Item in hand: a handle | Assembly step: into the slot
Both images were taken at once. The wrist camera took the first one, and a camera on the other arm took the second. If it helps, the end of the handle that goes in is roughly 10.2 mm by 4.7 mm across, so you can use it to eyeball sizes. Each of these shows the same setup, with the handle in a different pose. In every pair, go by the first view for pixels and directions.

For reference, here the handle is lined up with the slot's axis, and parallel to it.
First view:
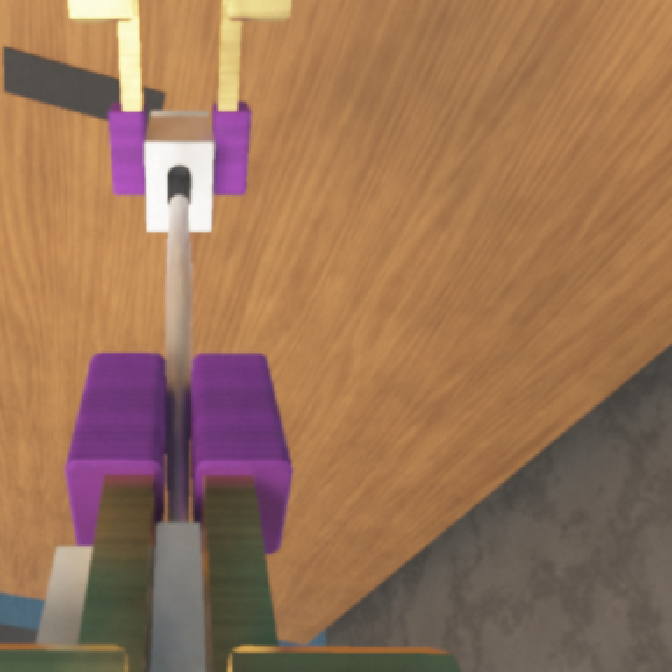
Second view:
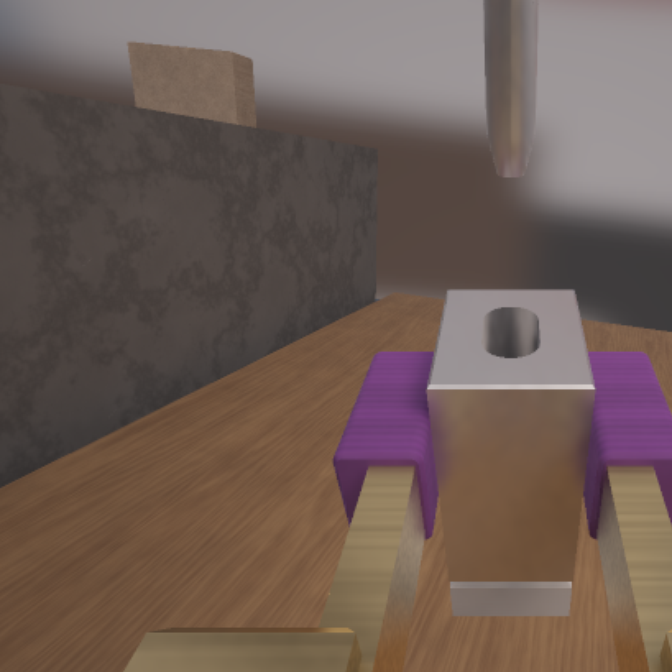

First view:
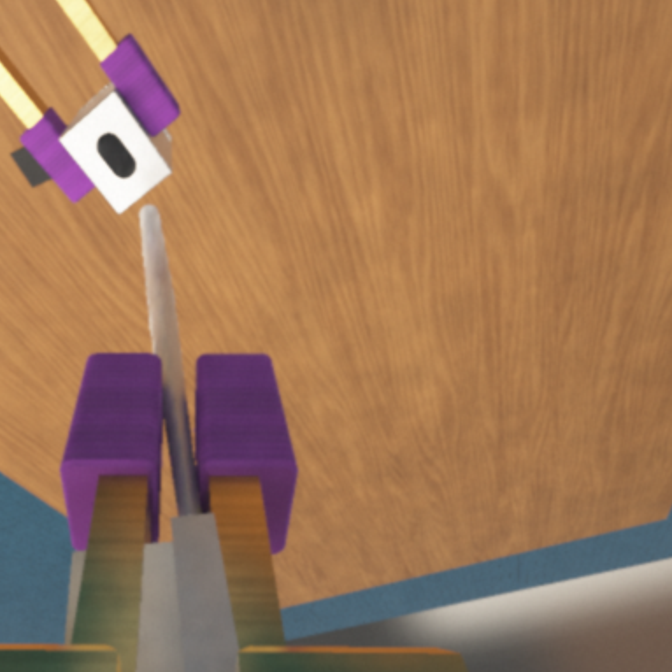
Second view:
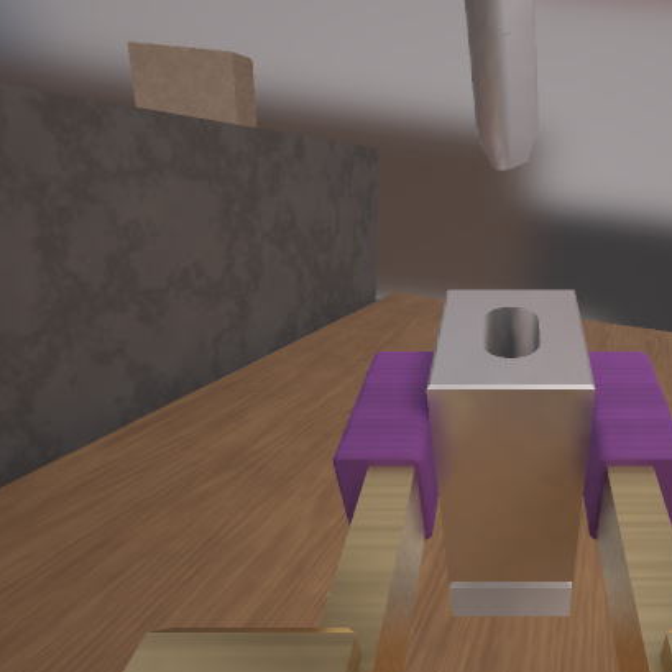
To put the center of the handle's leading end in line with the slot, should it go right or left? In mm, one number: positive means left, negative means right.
9
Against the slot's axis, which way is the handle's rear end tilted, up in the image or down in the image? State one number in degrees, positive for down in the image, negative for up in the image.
-1
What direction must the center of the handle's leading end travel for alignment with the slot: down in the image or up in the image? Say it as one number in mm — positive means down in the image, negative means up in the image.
-12
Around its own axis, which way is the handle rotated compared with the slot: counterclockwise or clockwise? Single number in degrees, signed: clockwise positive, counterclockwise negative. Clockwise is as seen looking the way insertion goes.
33
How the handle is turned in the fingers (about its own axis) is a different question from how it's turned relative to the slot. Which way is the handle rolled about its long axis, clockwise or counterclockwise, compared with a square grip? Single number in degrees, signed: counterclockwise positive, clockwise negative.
4
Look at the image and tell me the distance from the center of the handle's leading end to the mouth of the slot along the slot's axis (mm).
16 mm

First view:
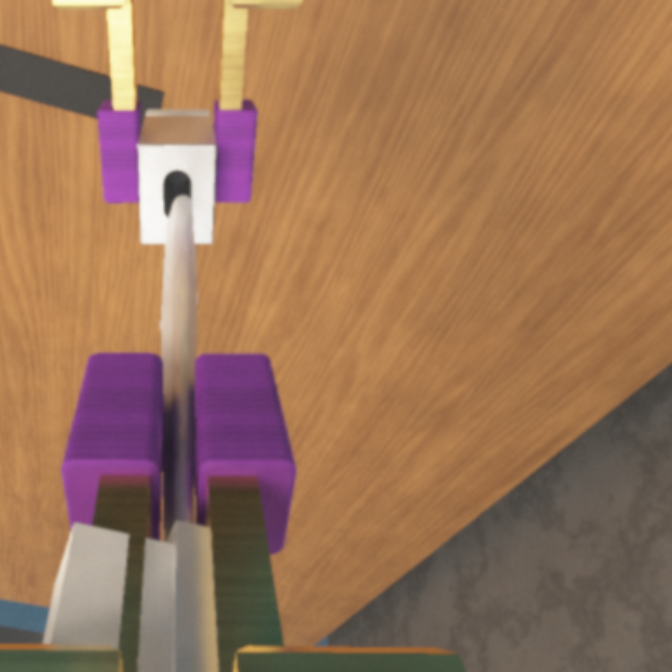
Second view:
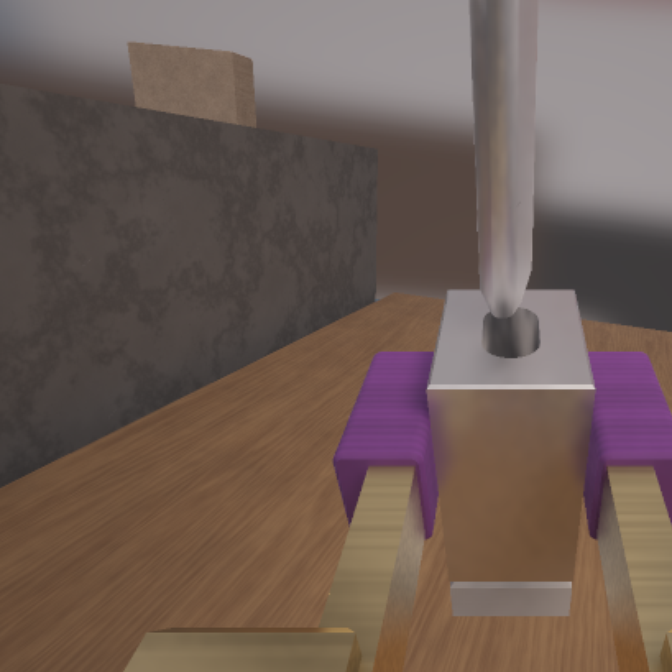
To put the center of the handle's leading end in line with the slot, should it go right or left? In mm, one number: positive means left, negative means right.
1
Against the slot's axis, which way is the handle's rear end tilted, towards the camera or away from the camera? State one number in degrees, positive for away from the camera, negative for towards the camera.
0
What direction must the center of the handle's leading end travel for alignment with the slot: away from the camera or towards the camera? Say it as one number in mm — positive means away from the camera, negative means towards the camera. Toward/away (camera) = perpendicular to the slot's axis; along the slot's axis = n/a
-3
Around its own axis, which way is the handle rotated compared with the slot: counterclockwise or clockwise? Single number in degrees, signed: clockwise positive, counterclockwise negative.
18
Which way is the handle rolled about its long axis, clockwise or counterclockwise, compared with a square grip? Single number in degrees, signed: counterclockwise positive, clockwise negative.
-18
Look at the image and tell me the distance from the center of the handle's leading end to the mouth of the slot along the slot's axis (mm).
2 mm
